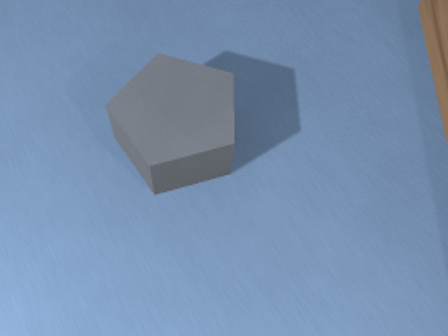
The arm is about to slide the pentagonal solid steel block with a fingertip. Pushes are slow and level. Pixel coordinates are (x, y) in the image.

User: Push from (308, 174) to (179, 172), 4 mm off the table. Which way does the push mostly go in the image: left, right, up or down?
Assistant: left

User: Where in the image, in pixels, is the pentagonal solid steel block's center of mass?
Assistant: (177, 123)

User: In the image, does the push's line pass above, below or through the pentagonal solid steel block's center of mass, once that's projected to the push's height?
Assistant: Below it

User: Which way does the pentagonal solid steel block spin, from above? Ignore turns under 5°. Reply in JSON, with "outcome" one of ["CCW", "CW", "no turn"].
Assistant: {"outcome": "CW"}
